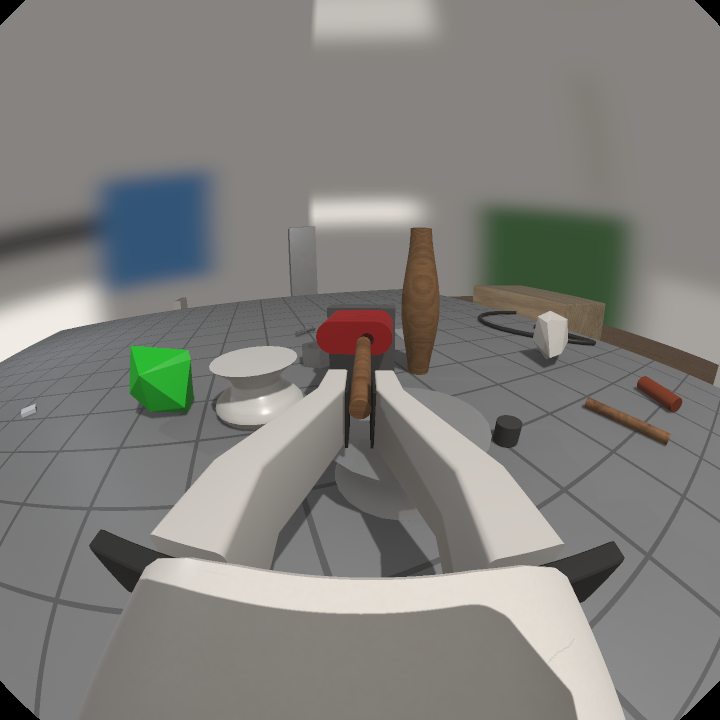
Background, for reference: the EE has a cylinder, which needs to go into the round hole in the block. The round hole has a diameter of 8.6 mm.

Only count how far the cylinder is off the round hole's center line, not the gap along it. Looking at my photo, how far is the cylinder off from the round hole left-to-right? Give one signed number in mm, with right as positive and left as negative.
-1.2 mm
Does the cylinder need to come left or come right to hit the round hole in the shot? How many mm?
Right, 1.2 mm
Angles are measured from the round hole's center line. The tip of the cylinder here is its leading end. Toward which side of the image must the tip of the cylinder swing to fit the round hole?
Right
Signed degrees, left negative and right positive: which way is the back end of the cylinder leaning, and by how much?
+6°
